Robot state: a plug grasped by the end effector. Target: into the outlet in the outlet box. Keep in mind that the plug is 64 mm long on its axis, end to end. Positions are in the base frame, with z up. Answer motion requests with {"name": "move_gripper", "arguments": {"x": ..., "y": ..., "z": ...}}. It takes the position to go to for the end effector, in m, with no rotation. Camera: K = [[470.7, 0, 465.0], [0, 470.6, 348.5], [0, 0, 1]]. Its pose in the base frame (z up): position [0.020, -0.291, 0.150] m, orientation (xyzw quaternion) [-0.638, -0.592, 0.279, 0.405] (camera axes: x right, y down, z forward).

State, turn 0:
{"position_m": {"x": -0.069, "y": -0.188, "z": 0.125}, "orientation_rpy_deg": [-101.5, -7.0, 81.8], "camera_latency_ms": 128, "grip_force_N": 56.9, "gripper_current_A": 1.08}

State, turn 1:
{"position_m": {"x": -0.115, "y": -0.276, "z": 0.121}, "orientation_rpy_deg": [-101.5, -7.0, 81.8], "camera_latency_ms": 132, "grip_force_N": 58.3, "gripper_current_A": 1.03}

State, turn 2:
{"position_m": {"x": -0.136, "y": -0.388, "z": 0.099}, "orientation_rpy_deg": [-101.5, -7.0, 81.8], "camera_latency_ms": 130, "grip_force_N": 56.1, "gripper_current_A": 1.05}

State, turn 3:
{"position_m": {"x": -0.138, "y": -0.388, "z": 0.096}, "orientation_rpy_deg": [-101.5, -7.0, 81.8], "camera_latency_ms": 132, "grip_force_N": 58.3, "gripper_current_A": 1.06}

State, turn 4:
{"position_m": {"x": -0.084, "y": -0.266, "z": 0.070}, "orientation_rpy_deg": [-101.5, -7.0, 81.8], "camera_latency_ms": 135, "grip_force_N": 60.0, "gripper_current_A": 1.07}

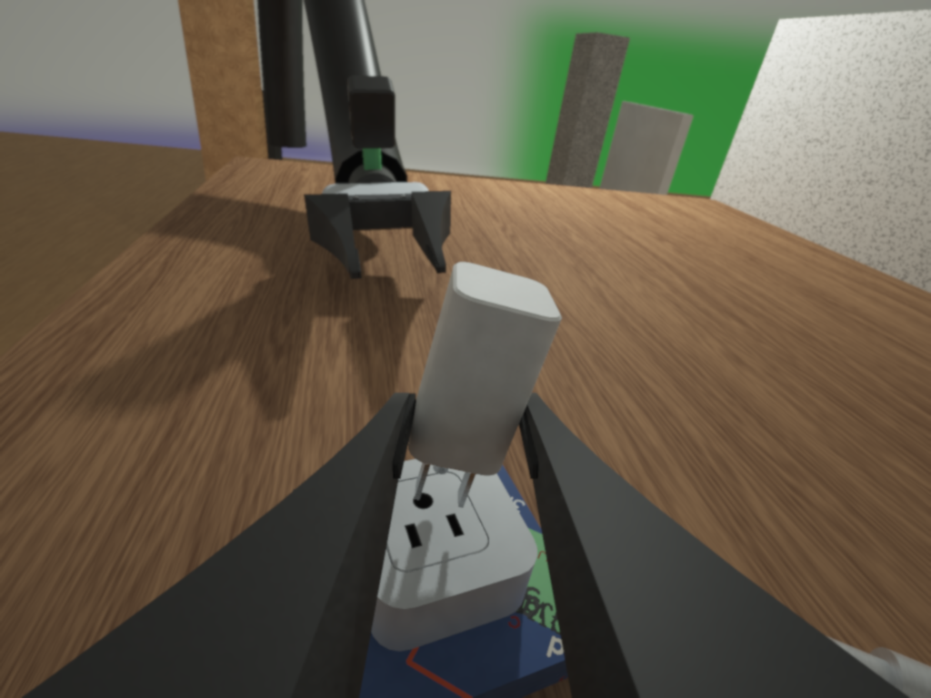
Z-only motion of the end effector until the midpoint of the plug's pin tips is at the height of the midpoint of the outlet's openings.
{"name": "move_gripper", "arguments": {"x": -0.084, "y": -0.266, "z": 0.061}}

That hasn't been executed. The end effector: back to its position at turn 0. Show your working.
Now at {"x": -0.084, "y": -0.266, "z": 0.070}
Move by {"x": 0.015, "y": 0.078, "z": 0.055}
x: -0.084 + 0.015 = -0.069
y: -0.266 + 0.078 = -0.188
z: 0.070 + 0.055 = 0.125
=> {"name": "move_gripper", "arguments": {"x": -0.069, "y": -0.188, "z": 0.125}}
